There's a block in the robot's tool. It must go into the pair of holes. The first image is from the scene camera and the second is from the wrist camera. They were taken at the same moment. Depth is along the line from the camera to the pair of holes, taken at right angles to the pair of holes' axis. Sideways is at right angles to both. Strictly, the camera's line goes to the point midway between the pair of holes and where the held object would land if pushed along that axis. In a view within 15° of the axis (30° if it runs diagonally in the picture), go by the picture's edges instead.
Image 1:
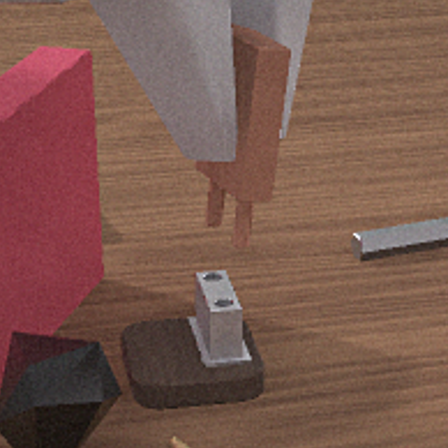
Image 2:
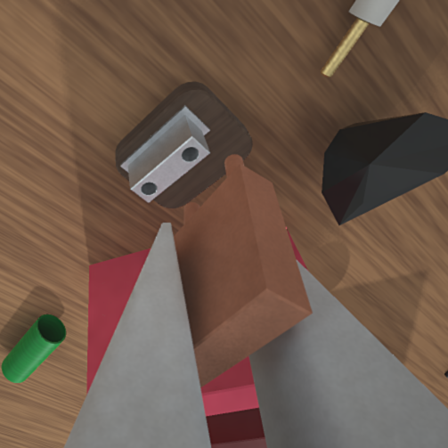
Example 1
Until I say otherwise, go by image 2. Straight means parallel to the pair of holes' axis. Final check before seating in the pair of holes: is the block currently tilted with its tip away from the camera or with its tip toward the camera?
It is tilted with its tip 6° away from the camera.
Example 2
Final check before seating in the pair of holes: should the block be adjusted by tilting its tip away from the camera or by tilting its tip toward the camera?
It should be adjusted by tilting its tip 6° toward the camera.
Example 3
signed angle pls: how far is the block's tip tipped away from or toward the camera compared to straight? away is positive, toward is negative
+6°
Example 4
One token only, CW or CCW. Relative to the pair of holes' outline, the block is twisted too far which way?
CCW
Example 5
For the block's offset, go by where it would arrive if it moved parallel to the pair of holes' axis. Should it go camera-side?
No.
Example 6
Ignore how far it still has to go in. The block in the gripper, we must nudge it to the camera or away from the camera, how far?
Away from the camera, 7 mm.
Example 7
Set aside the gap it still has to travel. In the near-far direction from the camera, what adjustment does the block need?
Move it farther from the camera.
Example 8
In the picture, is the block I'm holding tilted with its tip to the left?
No
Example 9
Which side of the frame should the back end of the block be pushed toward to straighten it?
Right
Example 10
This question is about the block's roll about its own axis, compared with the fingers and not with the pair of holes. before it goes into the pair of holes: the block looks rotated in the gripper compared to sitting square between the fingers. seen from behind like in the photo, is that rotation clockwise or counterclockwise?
clockwise
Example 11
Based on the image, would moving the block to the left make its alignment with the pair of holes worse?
No
